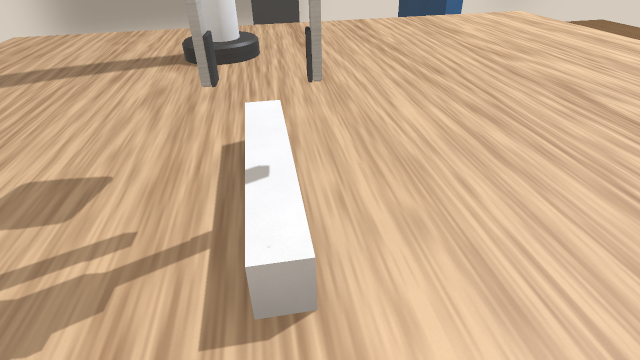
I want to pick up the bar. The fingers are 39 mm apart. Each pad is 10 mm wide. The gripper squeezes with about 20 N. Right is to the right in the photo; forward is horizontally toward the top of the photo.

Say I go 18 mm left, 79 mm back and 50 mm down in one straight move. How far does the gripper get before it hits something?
About 71 mm
